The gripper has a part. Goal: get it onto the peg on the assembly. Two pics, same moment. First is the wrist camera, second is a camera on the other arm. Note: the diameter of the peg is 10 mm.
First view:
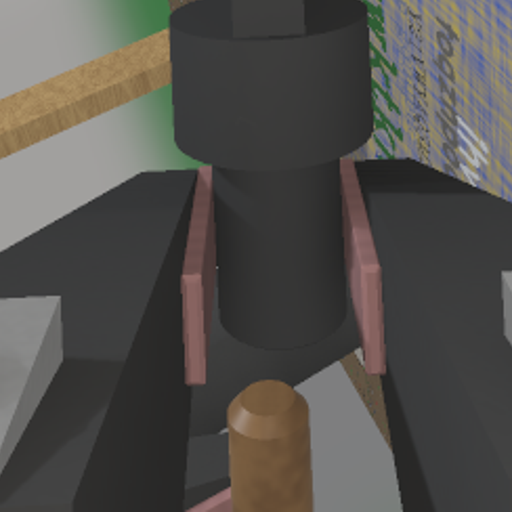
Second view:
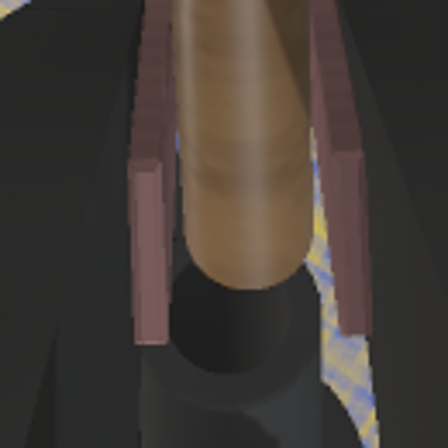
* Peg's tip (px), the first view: (267, 397)
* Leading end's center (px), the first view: (283, 311)
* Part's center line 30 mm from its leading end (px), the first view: (270, 61)
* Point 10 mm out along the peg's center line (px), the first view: (263, 314)
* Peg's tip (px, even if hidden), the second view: (249, 241)
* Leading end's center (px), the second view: (228, 310)
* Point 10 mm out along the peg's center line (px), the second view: (253, 328)
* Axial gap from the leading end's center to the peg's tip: 11.3 mm
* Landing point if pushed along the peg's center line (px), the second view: (223, 213)
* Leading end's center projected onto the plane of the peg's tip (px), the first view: (287, 407)

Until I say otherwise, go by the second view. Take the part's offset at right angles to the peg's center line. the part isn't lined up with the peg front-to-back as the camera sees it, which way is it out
back, away from the camera

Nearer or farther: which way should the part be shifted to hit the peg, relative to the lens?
Nearer
